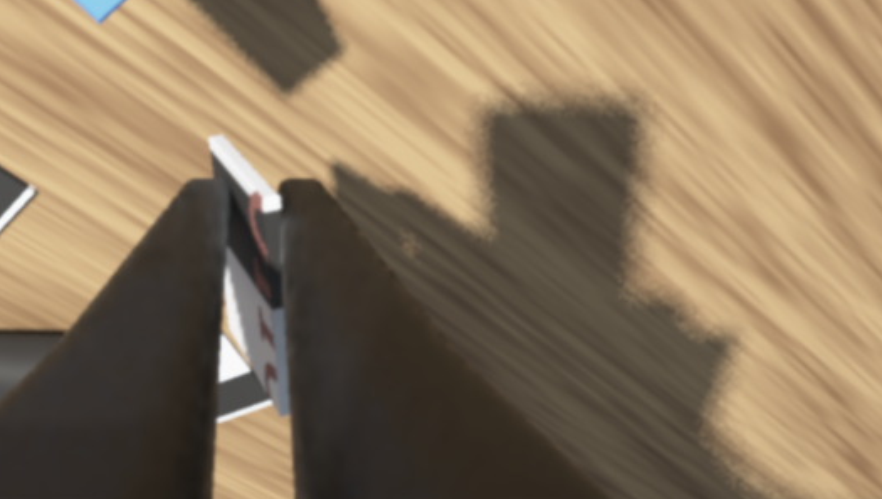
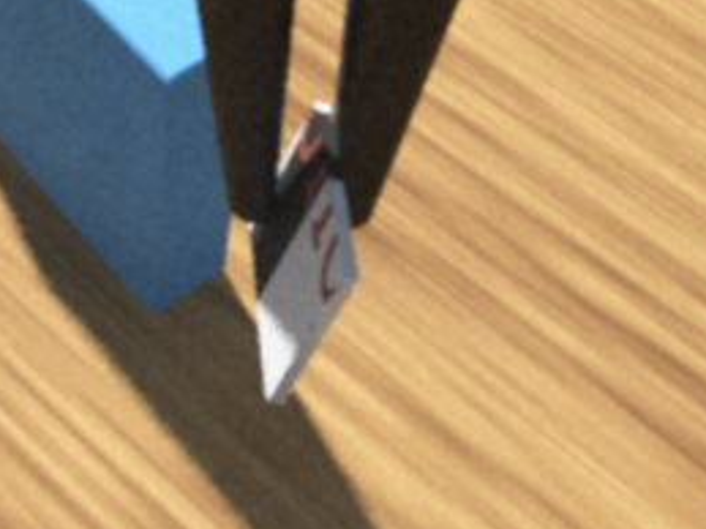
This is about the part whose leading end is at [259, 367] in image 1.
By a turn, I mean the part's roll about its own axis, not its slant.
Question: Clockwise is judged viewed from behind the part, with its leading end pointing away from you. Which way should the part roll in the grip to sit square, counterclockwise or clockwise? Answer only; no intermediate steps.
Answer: clockwise

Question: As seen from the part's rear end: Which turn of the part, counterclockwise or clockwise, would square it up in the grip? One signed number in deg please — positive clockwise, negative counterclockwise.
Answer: 18

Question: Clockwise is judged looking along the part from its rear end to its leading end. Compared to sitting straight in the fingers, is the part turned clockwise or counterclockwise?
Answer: counterclockwise

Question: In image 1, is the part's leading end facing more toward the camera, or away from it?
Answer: away
